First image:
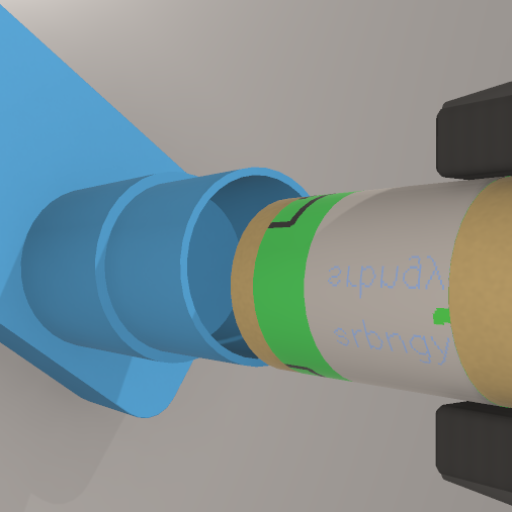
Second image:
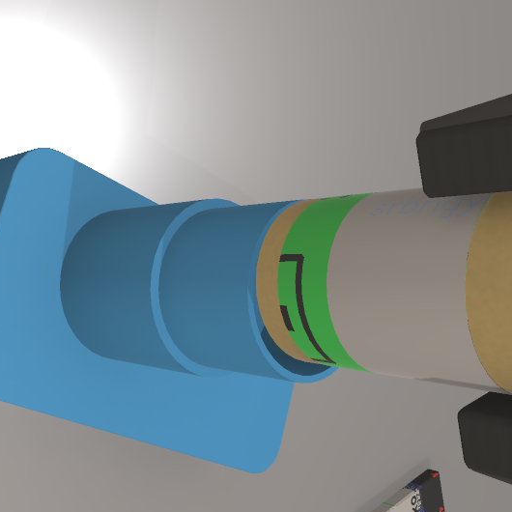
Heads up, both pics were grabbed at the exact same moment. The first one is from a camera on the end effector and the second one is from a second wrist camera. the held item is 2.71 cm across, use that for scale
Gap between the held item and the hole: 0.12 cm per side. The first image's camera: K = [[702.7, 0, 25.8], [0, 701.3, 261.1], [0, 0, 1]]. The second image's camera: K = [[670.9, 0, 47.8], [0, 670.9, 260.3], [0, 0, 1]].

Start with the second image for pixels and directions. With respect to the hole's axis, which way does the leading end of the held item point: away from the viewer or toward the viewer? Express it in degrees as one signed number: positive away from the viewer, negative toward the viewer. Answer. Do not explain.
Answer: +3

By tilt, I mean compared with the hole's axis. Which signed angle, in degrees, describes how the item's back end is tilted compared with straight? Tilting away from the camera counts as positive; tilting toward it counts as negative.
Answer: -3°

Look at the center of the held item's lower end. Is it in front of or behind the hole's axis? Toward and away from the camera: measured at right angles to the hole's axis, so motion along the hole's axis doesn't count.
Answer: in front

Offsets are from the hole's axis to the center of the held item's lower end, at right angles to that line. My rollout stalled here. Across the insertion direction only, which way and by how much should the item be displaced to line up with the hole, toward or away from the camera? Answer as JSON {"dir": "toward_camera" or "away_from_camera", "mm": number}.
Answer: {"dir": "away_from_camera", "mm": 3.8}

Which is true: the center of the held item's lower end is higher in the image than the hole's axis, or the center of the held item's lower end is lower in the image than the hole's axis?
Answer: higher

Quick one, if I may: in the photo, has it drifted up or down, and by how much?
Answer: Up, 1.8 mm
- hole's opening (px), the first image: [261, 266]
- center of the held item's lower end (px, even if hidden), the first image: [284, 284]
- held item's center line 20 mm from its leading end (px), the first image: [402, 287]
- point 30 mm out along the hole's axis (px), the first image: [440, 265]
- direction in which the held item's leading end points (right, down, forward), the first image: [-0.48, 0.00, 0.88]
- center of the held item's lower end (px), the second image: [305, 280]
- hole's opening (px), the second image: [310, 290]
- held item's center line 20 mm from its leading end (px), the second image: [419, 283]
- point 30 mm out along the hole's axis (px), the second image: [499, 297]
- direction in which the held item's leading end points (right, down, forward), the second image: [-0.48, 0.00, 0.88]
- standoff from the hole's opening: 1.7 mm
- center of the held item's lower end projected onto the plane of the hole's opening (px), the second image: [296, 280]
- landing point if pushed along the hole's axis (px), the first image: [276, 283]

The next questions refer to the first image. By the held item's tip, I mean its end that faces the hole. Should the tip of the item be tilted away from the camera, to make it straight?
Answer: Yes

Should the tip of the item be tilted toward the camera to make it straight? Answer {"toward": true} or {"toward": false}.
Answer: {"toward": false}
